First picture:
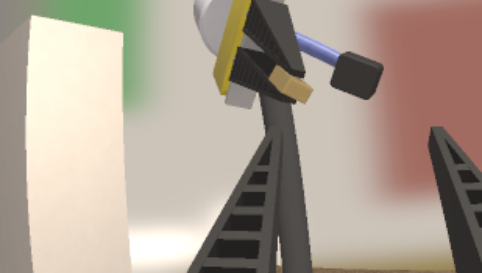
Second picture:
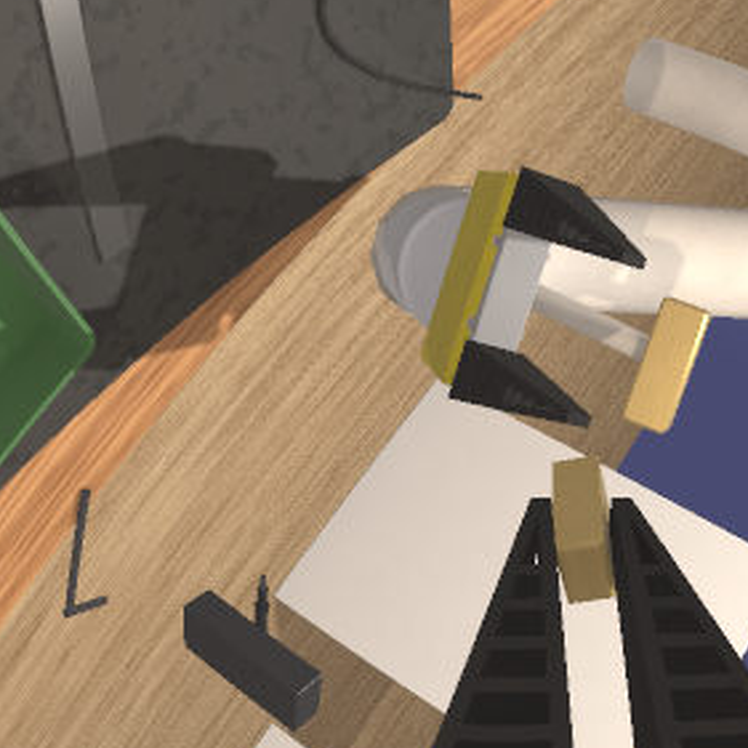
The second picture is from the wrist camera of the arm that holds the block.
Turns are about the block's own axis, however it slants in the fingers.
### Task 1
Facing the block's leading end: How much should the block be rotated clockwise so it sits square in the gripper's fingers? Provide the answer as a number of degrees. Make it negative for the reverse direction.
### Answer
-14
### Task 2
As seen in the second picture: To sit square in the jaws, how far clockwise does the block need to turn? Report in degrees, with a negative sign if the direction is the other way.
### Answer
14
